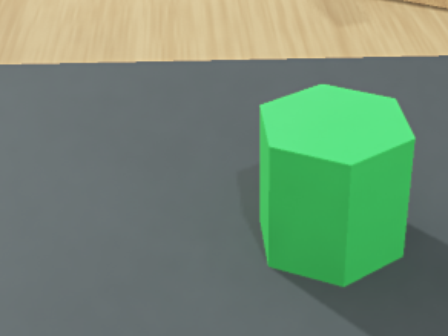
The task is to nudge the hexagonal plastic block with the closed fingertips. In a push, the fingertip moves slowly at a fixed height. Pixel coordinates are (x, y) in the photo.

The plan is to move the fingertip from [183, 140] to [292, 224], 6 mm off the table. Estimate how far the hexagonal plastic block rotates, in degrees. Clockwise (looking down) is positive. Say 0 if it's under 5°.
-38
